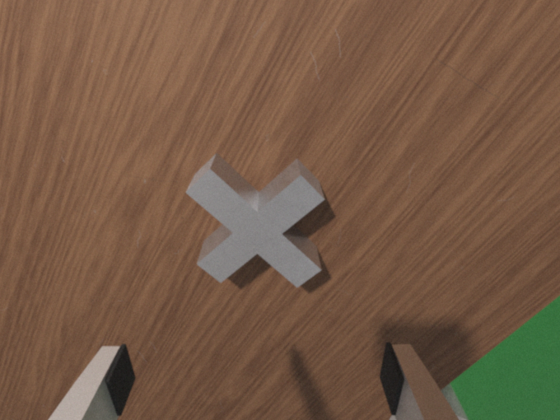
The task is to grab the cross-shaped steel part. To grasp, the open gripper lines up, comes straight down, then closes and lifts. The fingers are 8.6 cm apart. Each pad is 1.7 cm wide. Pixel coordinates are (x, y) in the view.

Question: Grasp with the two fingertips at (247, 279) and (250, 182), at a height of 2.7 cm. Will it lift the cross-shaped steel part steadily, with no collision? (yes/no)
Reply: yes
